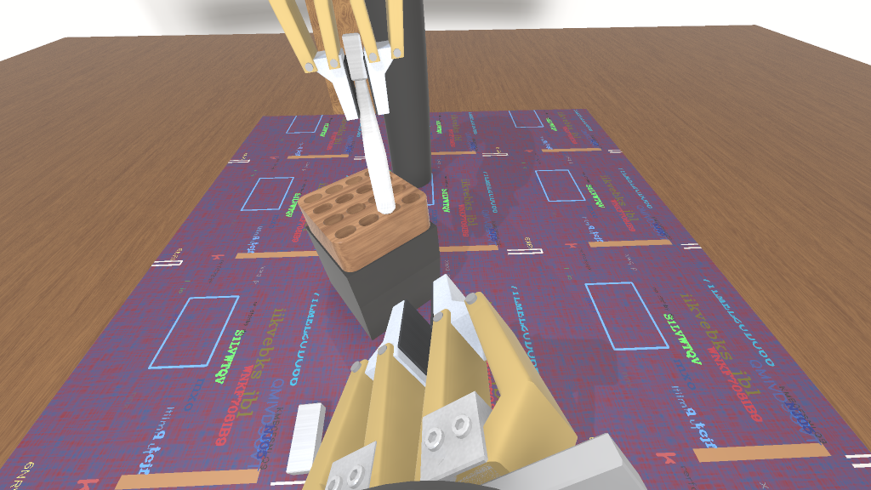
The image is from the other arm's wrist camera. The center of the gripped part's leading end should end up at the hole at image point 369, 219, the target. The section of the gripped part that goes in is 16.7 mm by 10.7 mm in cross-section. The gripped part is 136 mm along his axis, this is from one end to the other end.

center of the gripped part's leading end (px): [387, 211]
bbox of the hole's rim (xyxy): [358, 213, 379, 226]
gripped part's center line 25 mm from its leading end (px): [382, 188]
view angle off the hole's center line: 55°
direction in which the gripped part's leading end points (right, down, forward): [0.06, 0.75, 0.66]
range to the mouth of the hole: 30.0 cm
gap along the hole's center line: 11.8 mm
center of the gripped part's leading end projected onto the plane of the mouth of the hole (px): [389, 221]
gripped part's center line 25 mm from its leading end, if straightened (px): [381, 188]
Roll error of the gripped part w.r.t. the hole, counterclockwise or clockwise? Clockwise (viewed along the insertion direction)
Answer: clockwise
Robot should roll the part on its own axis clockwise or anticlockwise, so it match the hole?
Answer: anticlockwise
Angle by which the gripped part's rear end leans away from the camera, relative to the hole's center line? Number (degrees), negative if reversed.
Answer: 1
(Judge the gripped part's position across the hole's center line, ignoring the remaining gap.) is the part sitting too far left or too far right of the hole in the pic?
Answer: too far right
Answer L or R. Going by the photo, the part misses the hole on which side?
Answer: R
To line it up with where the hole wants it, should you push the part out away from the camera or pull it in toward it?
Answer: Push out
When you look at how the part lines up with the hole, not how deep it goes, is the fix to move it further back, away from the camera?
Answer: Yes
